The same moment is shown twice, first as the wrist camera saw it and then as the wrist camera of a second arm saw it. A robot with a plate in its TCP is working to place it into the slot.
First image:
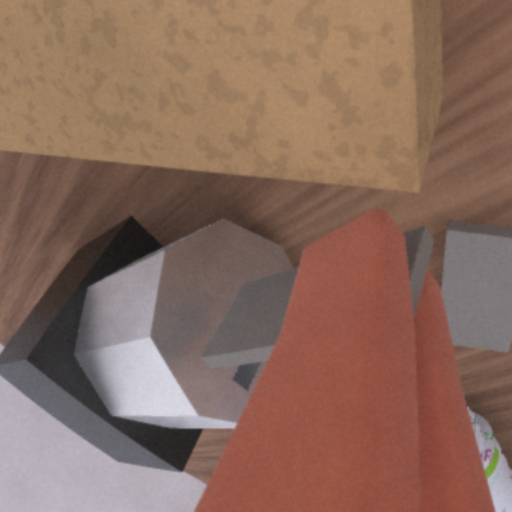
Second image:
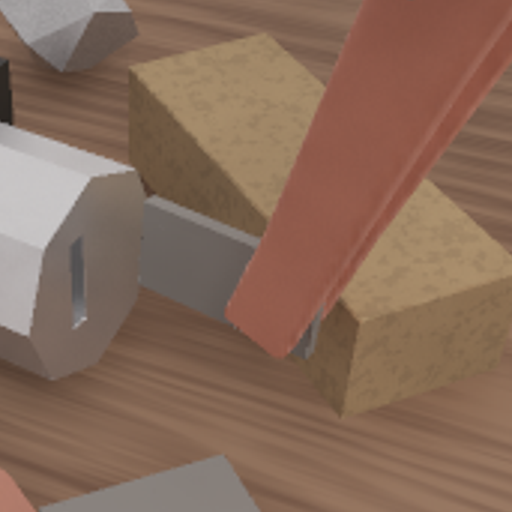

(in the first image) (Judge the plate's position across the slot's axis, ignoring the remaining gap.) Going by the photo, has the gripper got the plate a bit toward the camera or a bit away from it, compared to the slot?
A bit toward the camera, 15.2 mm.
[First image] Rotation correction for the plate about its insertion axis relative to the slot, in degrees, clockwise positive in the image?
-4
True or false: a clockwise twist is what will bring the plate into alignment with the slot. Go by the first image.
False
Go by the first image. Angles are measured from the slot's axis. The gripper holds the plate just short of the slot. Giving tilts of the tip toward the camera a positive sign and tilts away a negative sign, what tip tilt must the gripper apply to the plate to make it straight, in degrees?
-3°
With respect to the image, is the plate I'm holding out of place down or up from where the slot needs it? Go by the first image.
up
